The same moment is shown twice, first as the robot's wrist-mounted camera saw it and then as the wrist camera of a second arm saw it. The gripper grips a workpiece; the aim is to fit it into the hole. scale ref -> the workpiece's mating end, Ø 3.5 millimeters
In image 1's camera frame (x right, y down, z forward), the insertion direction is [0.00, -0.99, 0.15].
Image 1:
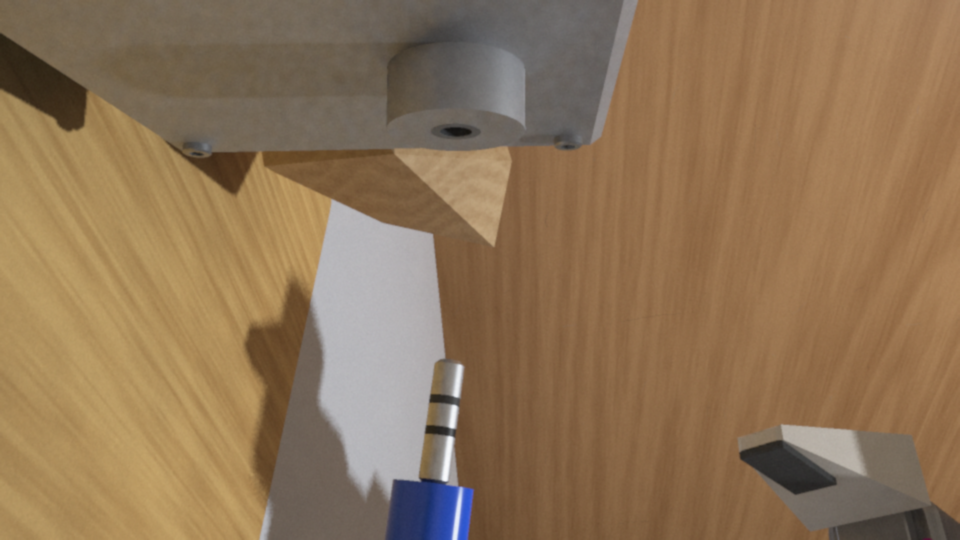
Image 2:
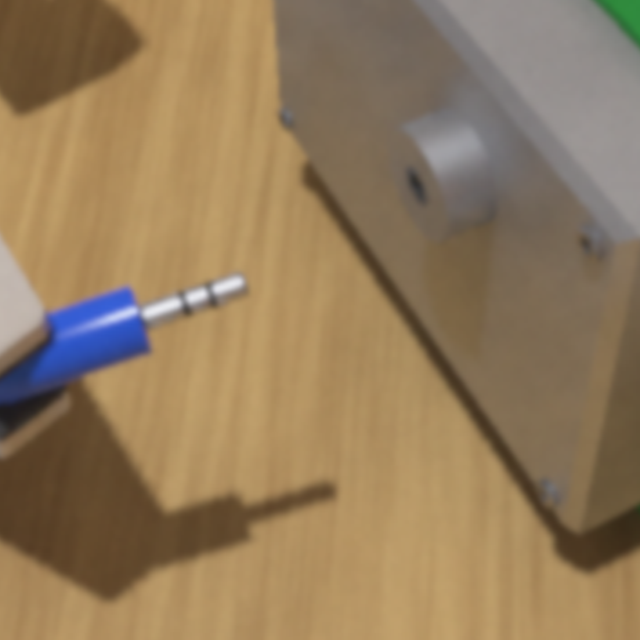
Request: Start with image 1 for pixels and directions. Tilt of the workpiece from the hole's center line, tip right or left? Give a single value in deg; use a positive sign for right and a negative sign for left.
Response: 7.3
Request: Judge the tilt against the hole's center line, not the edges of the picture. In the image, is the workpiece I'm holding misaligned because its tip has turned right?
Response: Yes
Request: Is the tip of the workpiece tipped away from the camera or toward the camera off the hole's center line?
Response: away
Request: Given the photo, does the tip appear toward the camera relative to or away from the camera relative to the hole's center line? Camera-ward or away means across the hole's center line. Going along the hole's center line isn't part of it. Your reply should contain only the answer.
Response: away
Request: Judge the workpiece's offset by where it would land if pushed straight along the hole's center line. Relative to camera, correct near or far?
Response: Near
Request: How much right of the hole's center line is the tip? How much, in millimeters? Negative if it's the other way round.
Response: -0.6
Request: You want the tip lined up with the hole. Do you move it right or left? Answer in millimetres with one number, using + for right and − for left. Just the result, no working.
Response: 0.6
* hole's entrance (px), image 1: [455, 131]
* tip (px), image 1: [450, 361]
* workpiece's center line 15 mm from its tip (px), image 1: [431, 493]
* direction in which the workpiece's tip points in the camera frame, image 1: [0.12, -0.94, 0.31]
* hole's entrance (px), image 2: [416, 186]
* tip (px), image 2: [246, 283]
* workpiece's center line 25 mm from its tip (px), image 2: [58, 347]
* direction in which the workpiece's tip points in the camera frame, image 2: [0.94, -0.32, 0.10]
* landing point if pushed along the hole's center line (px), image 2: [428, 205]
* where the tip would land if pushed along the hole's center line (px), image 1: [451, 139]
